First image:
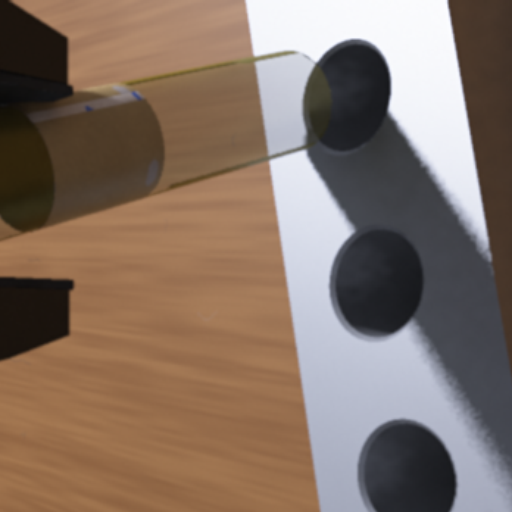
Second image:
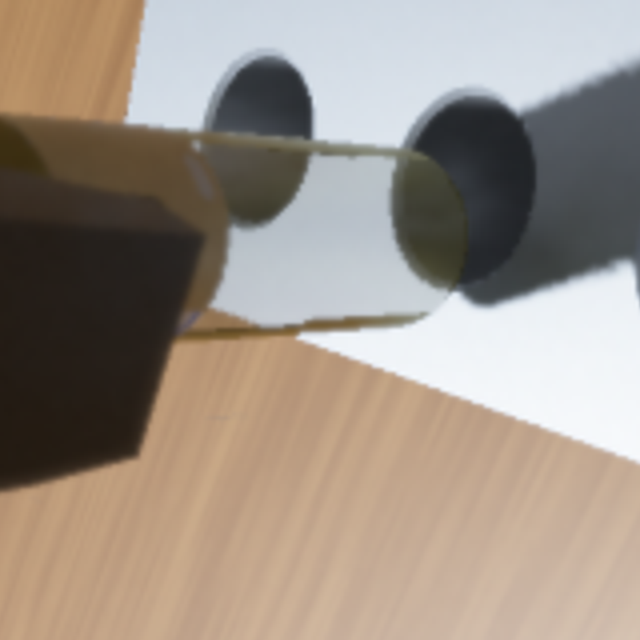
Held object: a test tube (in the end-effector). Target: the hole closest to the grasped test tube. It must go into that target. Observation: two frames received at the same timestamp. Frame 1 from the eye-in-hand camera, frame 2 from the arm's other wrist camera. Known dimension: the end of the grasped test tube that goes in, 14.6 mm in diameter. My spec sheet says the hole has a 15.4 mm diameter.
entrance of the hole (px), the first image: [345, 97]
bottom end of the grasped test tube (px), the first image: [294, 100]
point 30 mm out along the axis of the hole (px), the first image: [190, 63]
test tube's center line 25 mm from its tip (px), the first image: [174, 130]
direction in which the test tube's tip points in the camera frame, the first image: [0.73, -0.31, 0.61]
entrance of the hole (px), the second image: [460, 189]
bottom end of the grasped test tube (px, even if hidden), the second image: [394, 238]
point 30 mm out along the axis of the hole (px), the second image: [168, 147]
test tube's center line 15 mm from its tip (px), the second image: [294, 237]
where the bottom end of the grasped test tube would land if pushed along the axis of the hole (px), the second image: [444, 244]
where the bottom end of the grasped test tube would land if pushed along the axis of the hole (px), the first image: [320, 106]
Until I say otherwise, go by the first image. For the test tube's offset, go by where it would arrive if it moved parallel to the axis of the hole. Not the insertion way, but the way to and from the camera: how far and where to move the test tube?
4.3 mm closer to the camera
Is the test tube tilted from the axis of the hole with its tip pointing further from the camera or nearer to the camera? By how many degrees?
8 degrees further
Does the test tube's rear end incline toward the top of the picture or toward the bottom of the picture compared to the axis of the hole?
down
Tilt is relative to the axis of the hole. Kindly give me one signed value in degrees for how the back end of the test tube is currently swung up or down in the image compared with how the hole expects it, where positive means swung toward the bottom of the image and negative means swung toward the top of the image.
+16°
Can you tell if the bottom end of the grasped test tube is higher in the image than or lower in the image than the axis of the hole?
lower
